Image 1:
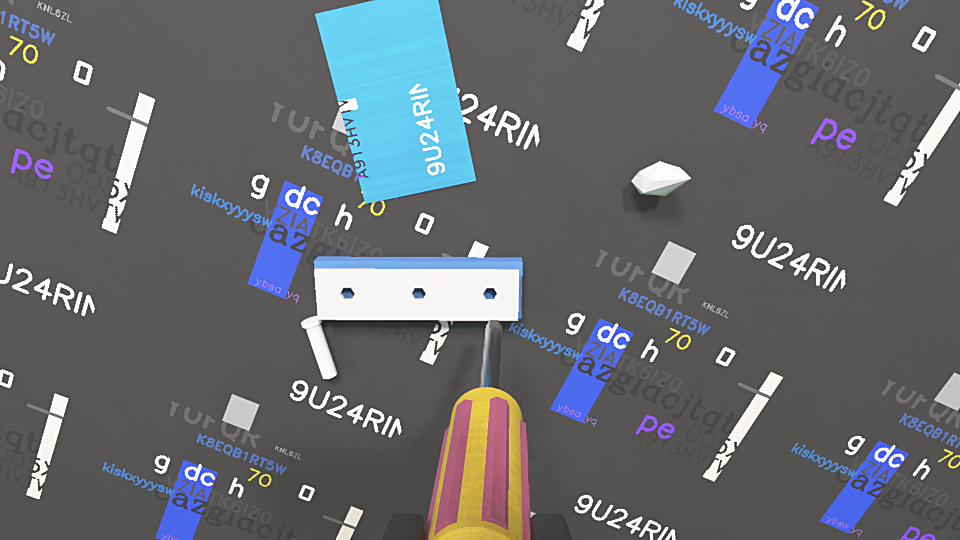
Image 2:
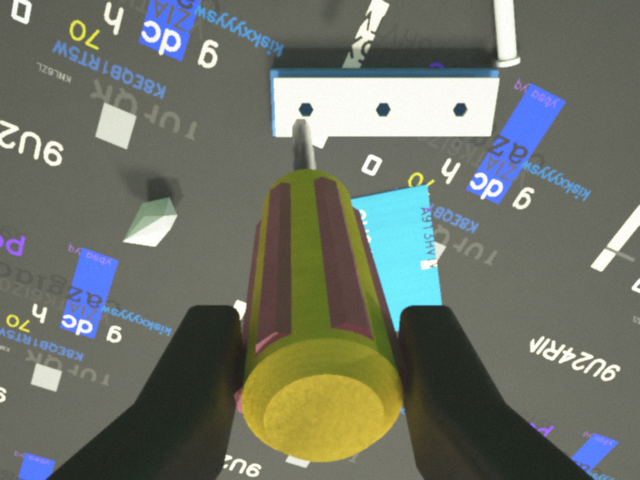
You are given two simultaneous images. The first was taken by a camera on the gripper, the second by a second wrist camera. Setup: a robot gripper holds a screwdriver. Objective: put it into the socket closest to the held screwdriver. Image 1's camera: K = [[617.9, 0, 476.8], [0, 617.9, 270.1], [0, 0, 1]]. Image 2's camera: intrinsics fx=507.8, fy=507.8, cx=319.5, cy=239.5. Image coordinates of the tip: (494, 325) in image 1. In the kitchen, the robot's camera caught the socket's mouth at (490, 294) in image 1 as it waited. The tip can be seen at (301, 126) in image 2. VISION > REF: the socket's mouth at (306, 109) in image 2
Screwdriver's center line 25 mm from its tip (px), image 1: (492, 349)
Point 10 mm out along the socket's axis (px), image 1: (490, 301)
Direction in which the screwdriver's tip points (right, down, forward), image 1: [0.05, -0.27, 0.96]
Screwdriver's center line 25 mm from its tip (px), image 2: (302, 146)
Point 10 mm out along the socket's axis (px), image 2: (305, 115)
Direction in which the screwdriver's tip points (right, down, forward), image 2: [-0.05, -0.46, 0.89]
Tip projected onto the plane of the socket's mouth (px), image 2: (303, 105)
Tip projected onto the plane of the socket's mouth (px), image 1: (492, 297)

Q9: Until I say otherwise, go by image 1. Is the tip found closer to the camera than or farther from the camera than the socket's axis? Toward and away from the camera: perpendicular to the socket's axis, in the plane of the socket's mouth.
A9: Farther

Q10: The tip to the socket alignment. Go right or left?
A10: Left

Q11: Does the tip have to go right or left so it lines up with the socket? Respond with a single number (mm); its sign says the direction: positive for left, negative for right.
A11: 1.2

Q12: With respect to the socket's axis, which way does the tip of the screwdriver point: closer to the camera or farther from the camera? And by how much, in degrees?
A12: 1° farther

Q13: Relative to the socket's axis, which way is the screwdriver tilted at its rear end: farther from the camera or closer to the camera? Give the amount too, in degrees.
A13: 1° closer

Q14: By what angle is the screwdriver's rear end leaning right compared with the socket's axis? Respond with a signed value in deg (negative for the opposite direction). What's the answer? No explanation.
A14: -3

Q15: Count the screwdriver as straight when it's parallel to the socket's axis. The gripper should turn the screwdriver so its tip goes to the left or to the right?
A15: So the tip goes to the left.

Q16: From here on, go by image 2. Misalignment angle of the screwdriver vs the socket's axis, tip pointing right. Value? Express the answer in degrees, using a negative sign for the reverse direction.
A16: -3
